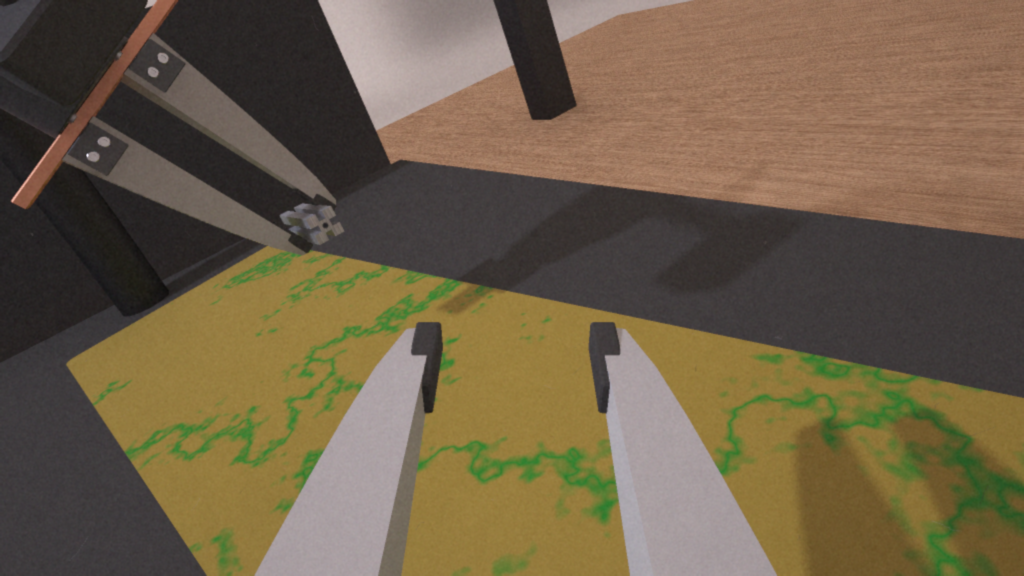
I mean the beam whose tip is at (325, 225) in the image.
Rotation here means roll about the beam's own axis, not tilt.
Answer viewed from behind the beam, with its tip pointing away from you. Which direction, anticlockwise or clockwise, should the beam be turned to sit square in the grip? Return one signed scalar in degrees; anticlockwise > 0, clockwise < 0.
-30
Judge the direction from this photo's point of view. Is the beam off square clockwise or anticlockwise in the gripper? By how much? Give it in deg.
30 deg clockwise
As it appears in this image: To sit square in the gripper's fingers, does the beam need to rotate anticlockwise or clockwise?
Anticlockwise
